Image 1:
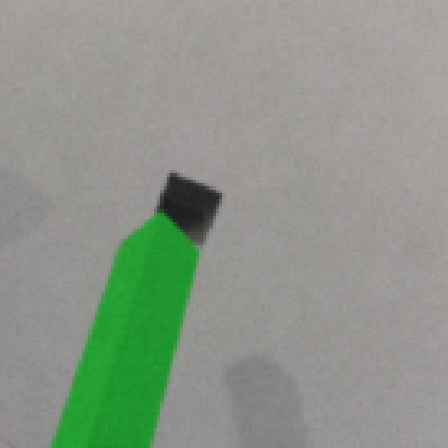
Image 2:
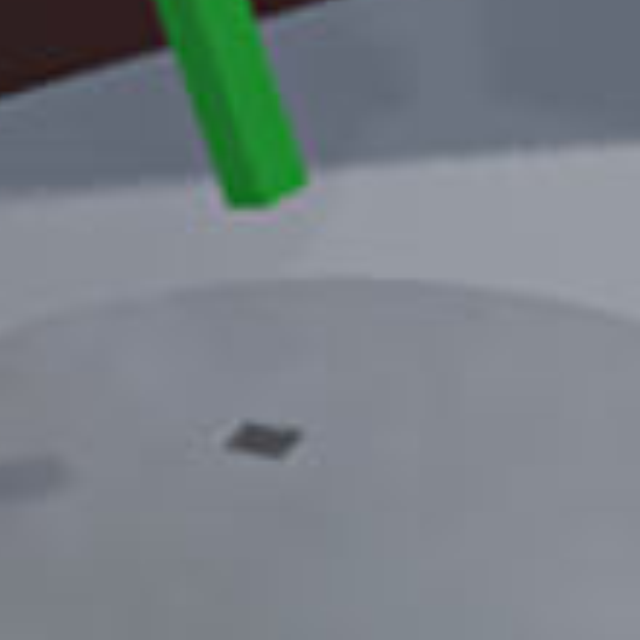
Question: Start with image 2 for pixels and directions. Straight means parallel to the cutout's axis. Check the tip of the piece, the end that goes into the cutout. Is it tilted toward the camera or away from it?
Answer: Toward the camera
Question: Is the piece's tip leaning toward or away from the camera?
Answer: It's leaning toward the camera.
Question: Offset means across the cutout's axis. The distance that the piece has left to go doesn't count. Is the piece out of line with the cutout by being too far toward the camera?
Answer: No
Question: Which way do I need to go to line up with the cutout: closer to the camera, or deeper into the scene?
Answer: Closer to the camera.
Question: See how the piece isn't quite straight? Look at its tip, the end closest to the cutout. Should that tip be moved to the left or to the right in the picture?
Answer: Left
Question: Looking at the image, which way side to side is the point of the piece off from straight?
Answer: Right
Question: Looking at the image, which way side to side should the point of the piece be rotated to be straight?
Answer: Left
